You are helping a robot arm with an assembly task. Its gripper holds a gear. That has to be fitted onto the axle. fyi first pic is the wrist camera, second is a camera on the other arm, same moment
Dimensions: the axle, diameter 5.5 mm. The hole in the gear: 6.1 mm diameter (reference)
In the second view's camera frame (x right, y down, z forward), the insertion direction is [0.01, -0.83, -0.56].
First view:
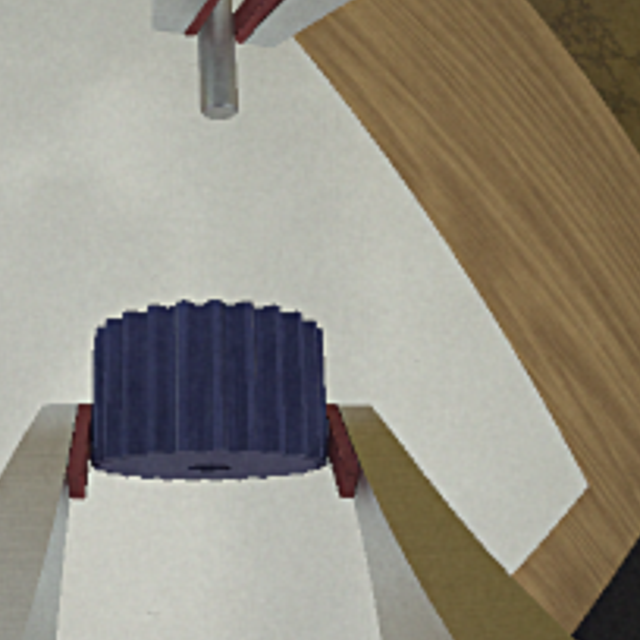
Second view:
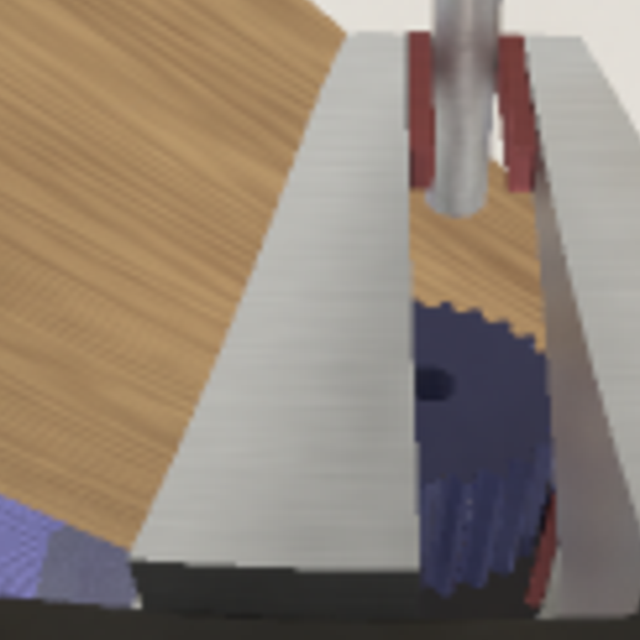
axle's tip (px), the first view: (219, 113)
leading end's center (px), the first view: (208, 339)
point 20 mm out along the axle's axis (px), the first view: (225, 248)
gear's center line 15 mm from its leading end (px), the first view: (209, 445)
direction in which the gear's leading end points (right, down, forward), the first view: [0.00, -0.98, 0.19]
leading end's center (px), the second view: (429, 383)
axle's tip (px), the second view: (454, 200)
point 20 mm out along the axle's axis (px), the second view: (444, 348)
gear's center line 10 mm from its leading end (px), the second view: (420, 448)
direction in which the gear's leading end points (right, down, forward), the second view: [0.08, -0.91, -0.41]
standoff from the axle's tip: 31.8 mm
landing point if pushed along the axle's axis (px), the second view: (443, 163)
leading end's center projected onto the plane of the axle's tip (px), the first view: (201, 126)
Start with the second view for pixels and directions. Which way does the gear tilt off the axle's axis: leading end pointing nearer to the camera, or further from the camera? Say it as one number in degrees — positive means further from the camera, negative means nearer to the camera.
10
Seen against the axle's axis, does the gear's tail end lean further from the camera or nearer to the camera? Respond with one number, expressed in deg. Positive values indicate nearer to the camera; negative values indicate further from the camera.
10
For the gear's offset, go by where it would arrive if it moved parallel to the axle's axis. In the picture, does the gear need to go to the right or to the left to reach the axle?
It needs to go to the right.
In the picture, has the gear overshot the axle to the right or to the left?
It has overshot to the left.
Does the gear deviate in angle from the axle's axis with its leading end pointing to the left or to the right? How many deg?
right, 3 deg
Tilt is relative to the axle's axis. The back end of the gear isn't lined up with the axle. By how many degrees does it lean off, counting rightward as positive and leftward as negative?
-3°
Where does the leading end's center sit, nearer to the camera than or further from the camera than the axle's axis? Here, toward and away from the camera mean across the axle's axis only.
further
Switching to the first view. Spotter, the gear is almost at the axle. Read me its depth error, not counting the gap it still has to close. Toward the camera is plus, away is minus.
-4.6 mm
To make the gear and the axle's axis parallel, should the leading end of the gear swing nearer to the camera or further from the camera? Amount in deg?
nearer, 10 deg
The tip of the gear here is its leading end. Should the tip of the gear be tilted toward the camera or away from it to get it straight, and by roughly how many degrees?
Toward the camera, 10°
